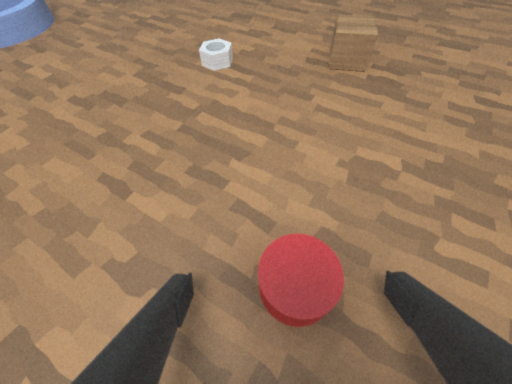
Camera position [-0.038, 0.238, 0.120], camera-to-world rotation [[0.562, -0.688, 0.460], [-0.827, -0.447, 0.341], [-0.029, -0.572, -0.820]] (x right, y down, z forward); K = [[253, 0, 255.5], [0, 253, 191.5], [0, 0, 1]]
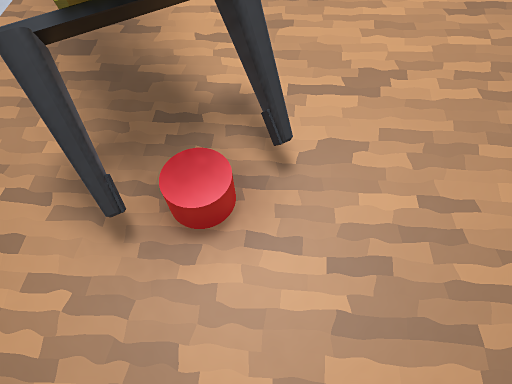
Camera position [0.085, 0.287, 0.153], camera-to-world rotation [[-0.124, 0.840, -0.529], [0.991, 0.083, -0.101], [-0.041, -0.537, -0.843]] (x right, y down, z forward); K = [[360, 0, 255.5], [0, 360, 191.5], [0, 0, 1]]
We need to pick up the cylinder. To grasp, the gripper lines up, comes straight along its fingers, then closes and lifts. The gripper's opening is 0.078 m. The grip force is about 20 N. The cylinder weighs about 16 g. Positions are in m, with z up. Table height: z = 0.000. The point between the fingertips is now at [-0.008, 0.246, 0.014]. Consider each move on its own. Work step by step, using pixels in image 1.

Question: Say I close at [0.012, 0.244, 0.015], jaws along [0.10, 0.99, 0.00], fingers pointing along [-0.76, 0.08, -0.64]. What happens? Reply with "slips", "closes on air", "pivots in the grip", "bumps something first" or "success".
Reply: Open fingertips: [247, 197] and [401, 305]
Their height above the table: 0.015 m
Way in: clear.
The fingers overlap it by 0.004 m from their tips.
They meet a corner or a slope.
That's too steep for friction to hold.
Answer: slips

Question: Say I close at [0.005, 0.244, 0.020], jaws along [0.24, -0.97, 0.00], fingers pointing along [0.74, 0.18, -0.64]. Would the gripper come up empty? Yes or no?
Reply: Open fingertips: [221, 224] and [410, 287]
Their height above the table: 0.020 m
Way in: clear.
The fingers overlap it by 0.006 m from their tips.
Width at the pads: 0.032 m
Once gripped, the pads press on it about 10° from head-on.
Weight: about 16 g
Center of mass: [297, 279]
The pads can hold that.
Answer: No
